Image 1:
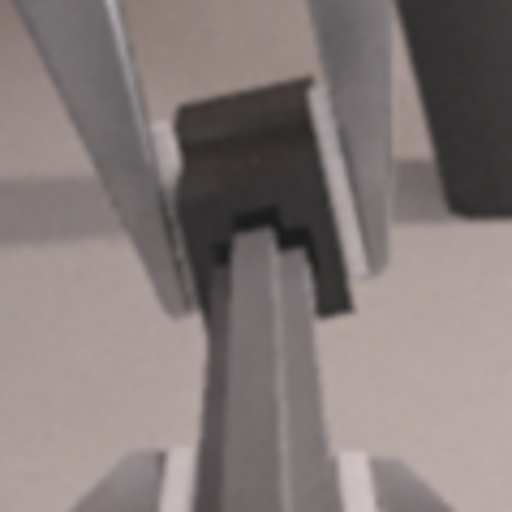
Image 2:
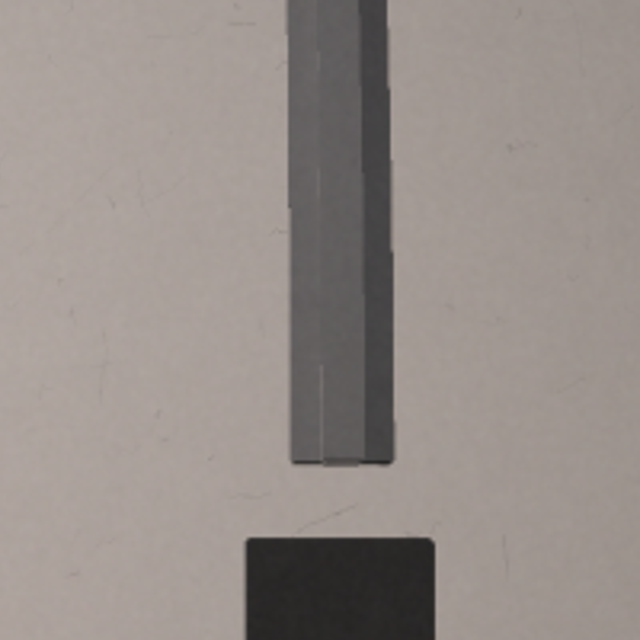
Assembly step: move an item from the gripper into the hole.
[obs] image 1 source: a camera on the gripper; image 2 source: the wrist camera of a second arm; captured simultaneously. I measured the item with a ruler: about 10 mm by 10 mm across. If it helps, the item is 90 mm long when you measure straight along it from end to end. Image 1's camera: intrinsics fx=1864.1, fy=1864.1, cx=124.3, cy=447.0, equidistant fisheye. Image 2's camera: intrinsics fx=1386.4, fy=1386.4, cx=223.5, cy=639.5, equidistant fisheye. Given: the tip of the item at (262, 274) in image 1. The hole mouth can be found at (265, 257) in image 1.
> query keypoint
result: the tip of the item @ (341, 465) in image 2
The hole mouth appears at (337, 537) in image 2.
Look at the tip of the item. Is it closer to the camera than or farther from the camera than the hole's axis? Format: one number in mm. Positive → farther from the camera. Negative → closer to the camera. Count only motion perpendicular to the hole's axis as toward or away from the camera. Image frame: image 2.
0
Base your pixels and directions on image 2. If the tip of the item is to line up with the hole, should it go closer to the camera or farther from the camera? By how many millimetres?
0 mm
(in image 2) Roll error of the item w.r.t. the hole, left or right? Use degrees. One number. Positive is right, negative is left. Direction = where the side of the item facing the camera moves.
0.0
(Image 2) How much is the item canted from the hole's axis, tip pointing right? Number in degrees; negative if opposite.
-0.3
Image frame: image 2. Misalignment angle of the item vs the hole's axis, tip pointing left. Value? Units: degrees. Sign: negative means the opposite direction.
0.3
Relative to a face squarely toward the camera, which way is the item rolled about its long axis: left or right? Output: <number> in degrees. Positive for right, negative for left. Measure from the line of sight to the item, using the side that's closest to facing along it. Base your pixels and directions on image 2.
1.4
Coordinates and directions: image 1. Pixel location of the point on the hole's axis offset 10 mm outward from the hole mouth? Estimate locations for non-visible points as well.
(266, 278)
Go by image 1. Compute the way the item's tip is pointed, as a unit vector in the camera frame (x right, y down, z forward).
[0.07, -0.33, 0.94]
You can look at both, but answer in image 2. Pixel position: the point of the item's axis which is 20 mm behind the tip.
(340, 262)
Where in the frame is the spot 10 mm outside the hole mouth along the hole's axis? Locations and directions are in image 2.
(337, 434)
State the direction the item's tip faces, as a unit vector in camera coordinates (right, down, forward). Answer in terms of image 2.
[0.00, 1.00, 0.08]
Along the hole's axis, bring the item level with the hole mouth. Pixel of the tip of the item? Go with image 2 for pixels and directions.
(342, 537)
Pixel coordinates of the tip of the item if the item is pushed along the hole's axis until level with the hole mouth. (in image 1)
(262, 260)
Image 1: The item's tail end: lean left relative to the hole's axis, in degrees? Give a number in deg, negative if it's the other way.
0.2
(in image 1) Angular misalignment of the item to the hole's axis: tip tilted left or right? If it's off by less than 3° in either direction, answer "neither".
neither
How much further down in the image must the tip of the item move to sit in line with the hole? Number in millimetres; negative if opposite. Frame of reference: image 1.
0
